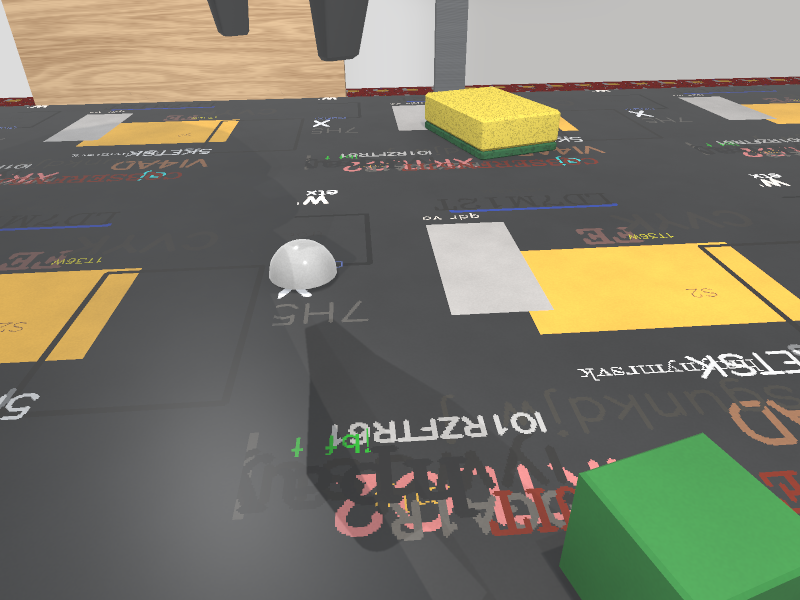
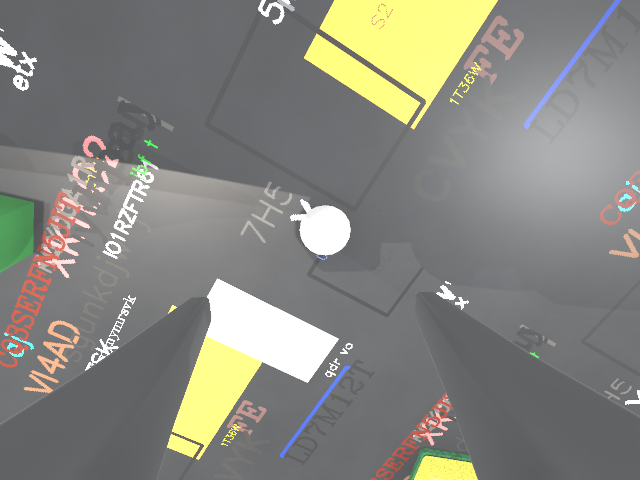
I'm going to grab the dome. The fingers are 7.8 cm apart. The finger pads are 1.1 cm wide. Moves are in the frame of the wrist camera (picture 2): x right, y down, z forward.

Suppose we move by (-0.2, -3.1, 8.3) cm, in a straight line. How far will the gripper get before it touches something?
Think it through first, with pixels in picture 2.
Path of the gripper's tip: (313, 306) to (311, 229)
Height above the table: 9.8 cm to 0.9 cm
Nothing is in the way.
Answer: All the way
